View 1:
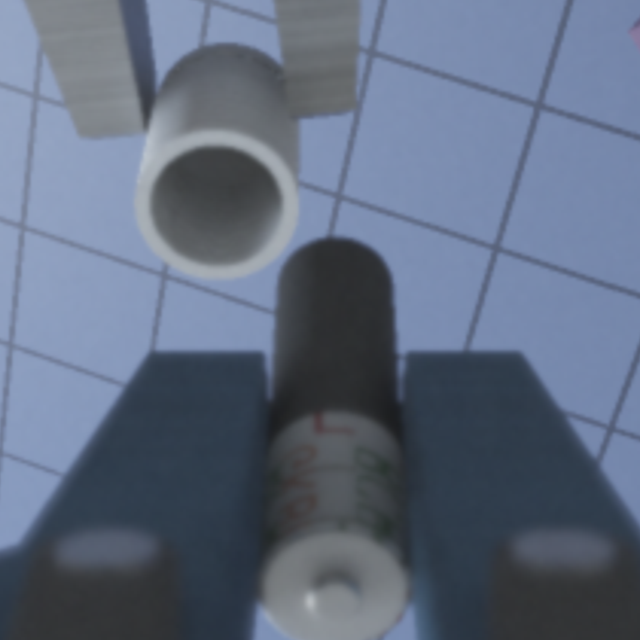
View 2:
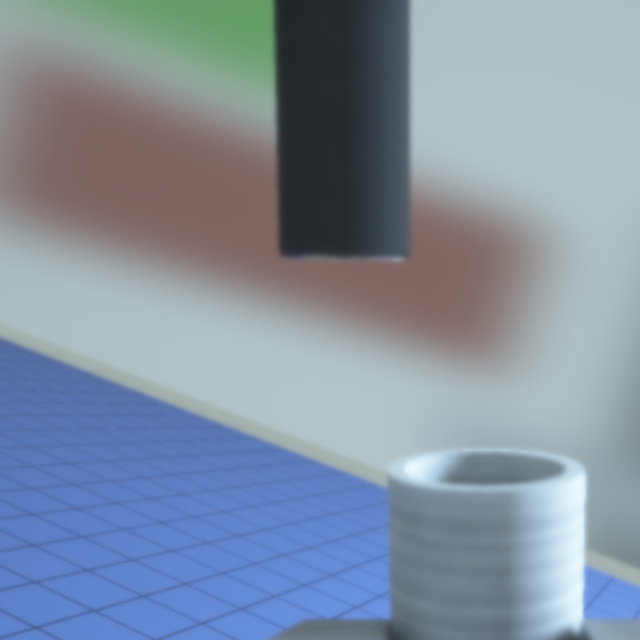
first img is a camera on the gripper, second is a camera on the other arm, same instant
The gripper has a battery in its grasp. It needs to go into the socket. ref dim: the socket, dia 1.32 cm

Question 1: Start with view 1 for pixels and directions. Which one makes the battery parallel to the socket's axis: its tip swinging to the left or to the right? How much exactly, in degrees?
Left, 1°
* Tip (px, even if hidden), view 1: (335, 286)
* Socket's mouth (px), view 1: (216, 206)
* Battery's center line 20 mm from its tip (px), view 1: (335, 403)
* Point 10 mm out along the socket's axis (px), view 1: (211, 252)
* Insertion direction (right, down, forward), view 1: [-0.01, -0.46, 0.89]
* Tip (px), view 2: (345, 259)
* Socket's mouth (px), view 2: (486, 467)
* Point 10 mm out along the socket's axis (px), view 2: (486, 345)
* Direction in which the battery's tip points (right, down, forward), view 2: [-0.01, 0.99, 0.14]
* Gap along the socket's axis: 17 mm
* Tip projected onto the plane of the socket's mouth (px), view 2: (350, 464)
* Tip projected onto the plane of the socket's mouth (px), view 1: (333, 207)

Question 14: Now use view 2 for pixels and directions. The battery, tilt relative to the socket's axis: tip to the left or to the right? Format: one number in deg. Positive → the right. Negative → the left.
-1
